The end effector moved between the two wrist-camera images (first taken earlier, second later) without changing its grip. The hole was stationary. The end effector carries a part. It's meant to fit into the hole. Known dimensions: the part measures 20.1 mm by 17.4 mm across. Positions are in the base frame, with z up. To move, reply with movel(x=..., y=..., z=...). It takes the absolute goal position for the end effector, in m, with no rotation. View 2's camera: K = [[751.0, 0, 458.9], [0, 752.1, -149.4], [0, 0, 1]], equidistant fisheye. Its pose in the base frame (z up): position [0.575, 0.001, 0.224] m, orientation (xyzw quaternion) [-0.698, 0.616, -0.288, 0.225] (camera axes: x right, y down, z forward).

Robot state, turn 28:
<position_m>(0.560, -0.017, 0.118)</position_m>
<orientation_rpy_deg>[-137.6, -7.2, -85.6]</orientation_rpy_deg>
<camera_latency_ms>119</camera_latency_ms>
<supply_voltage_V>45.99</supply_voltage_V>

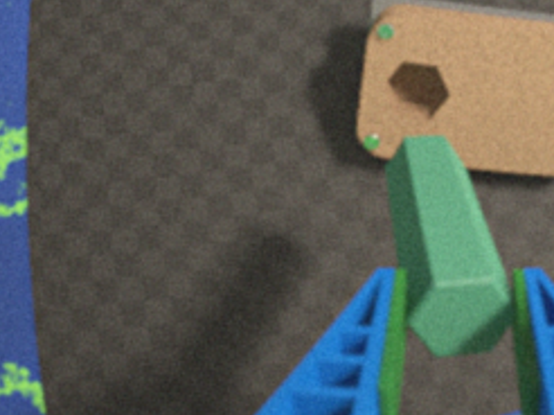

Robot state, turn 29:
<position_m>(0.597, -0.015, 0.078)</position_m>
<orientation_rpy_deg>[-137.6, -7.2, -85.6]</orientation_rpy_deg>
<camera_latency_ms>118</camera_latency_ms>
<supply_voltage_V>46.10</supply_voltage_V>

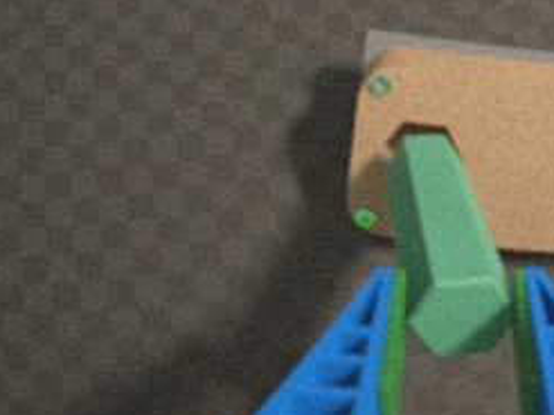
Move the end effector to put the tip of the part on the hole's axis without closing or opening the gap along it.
movel(x=0.596, y=-0.014, z=0.077)
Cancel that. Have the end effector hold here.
movel(x=0.597, y=-0.015, z=0.078)
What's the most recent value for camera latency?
118 ms
